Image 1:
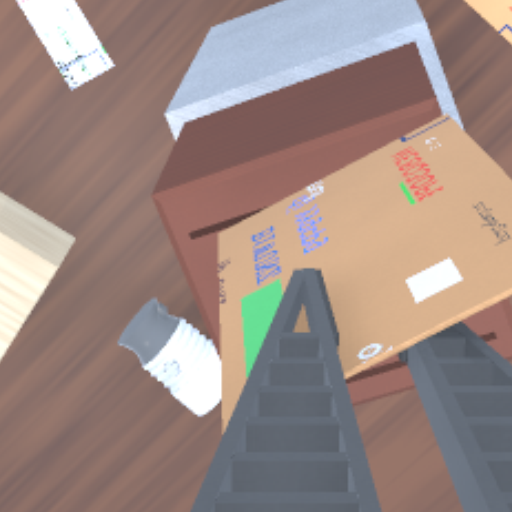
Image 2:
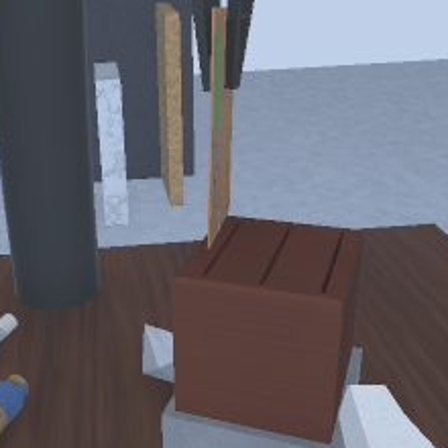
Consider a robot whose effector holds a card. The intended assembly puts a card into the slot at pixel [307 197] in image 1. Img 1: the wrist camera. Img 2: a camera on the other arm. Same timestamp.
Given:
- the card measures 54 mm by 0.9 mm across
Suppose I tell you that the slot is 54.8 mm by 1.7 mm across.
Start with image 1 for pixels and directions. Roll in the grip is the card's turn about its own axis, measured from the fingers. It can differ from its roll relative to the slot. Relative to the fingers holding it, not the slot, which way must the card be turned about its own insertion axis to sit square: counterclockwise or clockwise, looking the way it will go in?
Clockwise

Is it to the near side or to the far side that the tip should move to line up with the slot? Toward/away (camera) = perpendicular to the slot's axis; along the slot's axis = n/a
Far side

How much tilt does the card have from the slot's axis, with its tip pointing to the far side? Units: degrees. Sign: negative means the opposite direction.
3

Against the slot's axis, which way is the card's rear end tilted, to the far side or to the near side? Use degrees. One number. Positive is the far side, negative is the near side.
-3

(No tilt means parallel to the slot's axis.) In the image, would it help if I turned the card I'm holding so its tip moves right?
Yes

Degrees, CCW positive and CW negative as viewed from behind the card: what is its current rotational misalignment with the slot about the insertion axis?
7°
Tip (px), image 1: (332, 175)
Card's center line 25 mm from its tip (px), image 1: (346, 211)
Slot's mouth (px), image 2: (224, 245)
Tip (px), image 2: (219, 227)
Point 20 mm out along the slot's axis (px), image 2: (224, 199)
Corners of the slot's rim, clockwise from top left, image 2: (239, 220), (243, 220), (206, 275), (202, 274)
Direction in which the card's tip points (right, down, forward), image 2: [0.01, 0.95, 0.32]
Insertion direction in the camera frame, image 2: [0.04, 0.91, 0.42]
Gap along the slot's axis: 4.3 mm
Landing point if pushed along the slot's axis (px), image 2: (219, 237)
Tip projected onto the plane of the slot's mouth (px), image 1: (332, 169)
